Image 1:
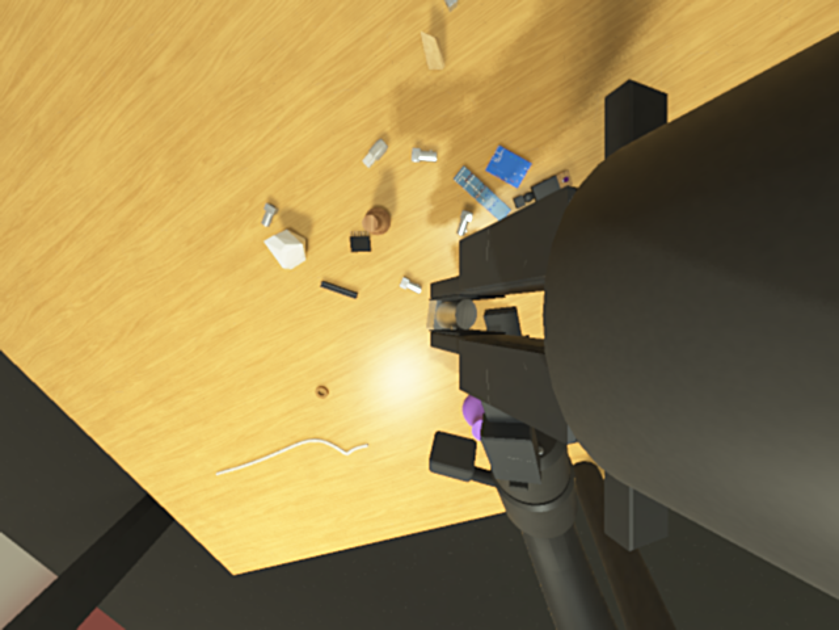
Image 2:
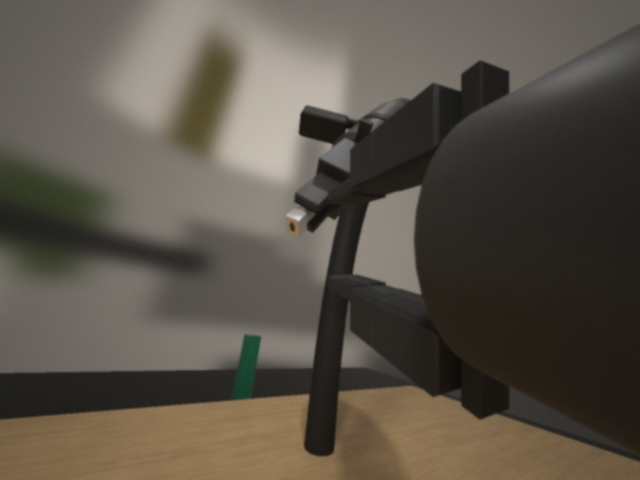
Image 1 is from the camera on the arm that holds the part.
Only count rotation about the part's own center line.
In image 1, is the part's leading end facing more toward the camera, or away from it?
Away
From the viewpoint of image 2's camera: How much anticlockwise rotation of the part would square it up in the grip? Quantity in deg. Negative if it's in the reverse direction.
-9
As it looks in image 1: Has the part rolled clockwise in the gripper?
Yes
